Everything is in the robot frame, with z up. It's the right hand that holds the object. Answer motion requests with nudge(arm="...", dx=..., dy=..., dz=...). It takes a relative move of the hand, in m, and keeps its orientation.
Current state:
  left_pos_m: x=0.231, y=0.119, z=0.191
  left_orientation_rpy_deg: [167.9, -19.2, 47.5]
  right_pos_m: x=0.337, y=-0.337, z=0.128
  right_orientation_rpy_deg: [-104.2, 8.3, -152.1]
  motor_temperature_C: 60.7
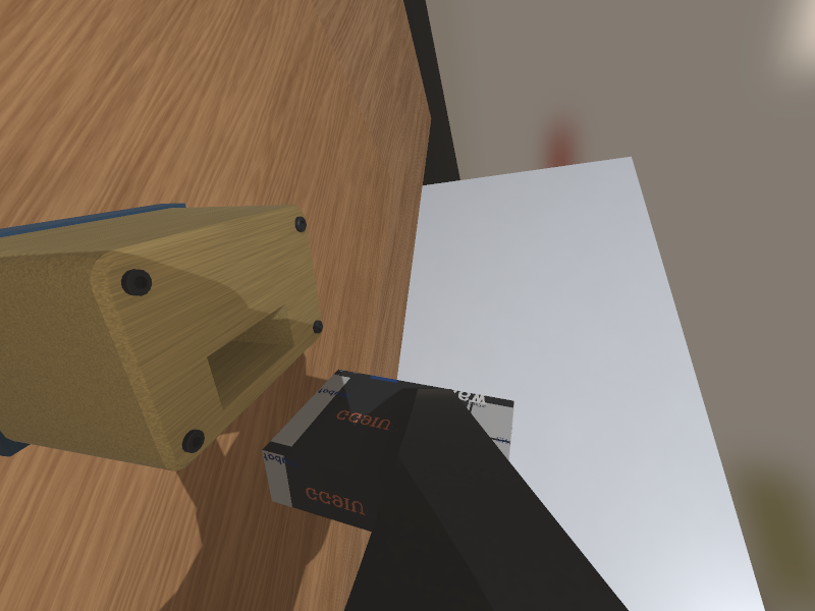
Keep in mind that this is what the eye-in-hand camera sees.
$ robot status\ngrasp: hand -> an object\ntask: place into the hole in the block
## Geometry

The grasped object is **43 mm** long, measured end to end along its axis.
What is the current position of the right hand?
x=0.337, y=-0.337, z=0.128
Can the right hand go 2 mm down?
nudge(arm="right", dx=0.000, dy=0.000, dz=-0.002)
